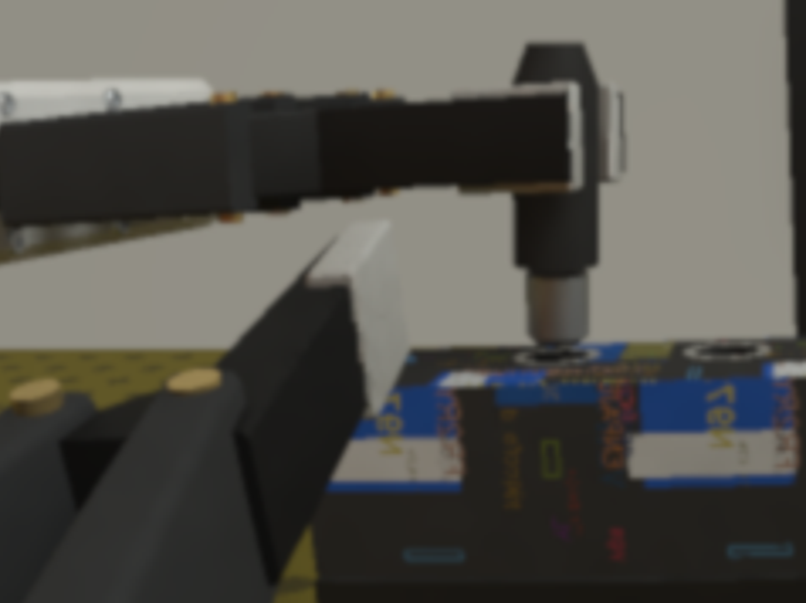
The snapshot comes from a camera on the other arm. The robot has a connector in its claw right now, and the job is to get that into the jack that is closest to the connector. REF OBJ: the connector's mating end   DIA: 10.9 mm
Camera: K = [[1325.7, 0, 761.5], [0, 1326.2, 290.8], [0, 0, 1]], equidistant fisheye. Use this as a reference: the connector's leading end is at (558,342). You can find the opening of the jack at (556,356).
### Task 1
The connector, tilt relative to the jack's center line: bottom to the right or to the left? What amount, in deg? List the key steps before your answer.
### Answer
Bottom at (558,342)
50 mm back along its center line: (555,52)
If it were straight, that would be at (543,53)
The difference has a component of 11.6 px to the right
At about 5.89 px/mm, that's 11.6 / 5.89 = 2.0 mm
Its rear end leans asin(2.0 / 50) = 2° that way, so its bottom points to the left
Answer: Left, 2°
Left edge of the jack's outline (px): (524,358)
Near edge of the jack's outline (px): (557,362)
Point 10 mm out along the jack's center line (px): (553,299)
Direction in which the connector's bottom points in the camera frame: [-0.02, 0.98, 0.22]
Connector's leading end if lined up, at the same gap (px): (556,342)
